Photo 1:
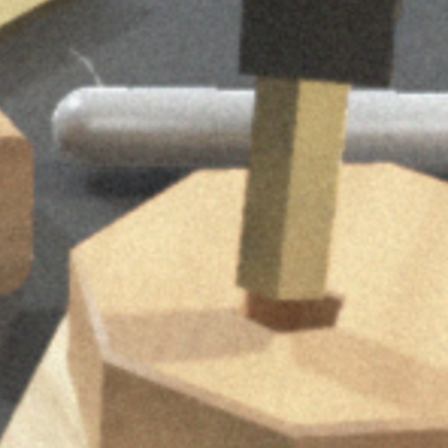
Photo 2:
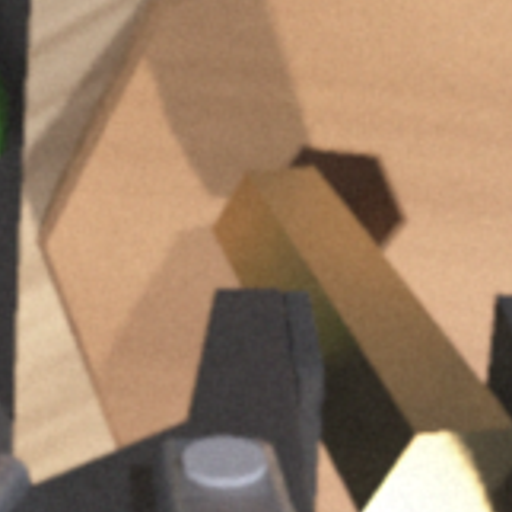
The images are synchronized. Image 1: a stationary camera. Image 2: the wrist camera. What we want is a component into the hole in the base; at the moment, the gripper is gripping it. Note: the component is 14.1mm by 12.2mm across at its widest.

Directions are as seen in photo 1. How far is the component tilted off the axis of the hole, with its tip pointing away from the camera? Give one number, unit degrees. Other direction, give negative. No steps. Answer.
-10

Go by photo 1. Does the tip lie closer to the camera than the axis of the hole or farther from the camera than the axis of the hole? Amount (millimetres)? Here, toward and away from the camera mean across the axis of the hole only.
Closer, 6.0 mm

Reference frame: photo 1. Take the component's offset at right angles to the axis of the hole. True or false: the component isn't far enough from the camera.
True

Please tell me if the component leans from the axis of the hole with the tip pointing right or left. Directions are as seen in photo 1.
Left

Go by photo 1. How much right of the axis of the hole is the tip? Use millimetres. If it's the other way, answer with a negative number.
-1.4

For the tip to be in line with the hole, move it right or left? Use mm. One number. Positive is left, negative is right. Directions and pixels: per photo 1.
-1.4

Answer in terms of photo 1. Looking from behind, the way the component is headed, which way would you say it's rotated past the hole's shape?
Counterclockwise.

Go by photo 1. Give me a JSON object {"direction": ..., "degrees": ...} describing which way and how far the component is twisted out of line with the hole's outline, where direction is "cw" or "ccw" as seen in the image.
{"direction": "ccw", "degrees": 5}
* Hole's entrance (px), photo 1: (290, 304)
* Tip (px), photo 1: (281, 283)
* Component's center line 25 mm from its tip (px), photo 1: (300, 106)
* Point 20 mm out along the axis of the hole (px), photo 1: (299, 175)
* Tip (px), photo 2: (278, 225)
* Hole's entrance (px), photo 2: (331, 213)
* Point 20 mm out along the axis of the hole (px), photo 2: (350, 284)
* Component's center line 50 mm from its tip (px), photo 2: (444, 485)
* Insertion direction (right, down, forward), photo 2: [0.00, -0.50, 0.87]
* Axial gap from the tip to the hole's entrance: 6.6 mm
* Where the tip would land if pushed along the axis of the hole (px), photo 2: (275, 204)
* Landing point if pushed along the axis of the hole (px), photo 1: (278, 325)

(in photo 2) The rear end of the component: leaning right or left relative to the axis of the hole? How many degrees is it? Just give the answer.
Right, 10 degrees

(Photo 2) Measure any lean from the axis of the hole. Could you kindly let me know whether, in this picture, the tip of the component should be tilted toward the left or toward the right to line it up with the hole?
The tip should be tilted toward the right.
